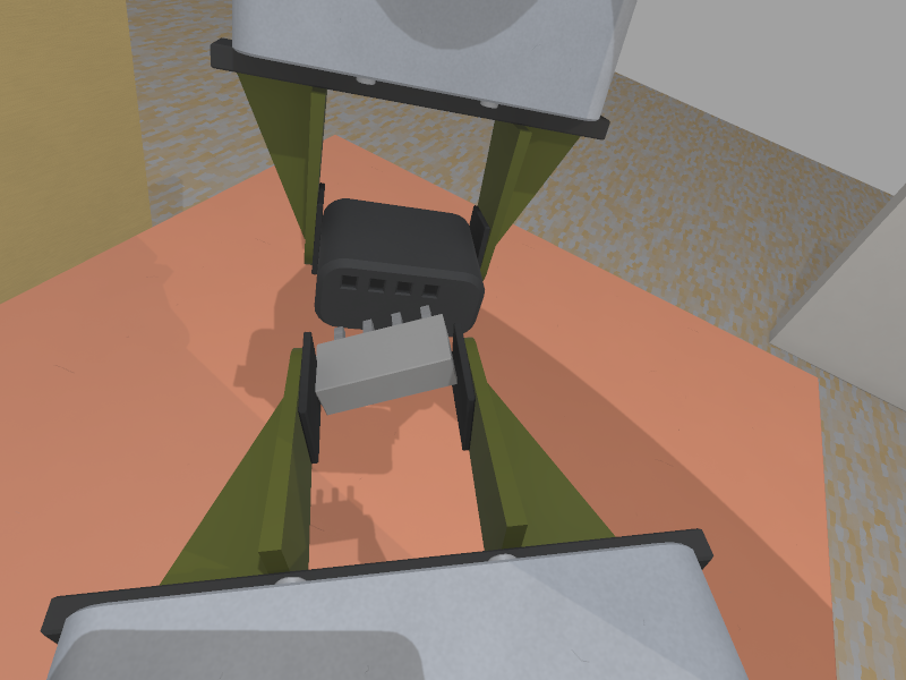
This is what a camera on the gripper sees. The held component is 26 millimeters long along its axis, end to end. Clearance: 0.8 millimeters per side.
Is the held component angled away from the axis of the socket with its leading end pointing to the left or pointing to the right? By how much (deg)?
1 degree left

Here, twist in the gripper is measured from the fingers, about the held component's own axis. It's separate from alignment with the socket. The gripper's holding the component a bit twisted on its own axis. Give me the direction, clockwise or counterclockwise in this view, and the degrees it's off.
Counterclockwise, 13°

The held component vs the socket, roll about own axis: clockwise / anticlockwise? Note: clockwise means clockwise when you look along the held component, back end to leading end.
anticlockwise

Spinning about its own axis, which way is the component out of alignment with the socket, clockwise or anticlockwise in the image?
It's out anticlockwise.

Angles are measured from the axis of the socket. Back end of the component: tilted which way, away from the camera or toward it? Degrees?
Toward the camera, 3°

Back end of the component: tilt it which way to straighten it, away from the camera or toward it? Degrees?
Away from the camera, 3°
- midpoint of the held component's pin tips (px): (382, 319)
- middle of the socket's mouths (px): (390, 287)
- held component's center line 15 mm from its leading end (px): (385, 356)
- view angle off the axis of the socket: 38 degrees
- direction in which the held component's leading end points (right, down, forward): [-0.14, -0.64, 0.75]
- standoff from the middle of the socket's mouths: 15 mm
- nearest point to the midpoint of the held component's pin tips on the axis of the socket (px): (392, 320)
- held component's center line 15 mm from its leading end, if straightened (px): (384, 359)
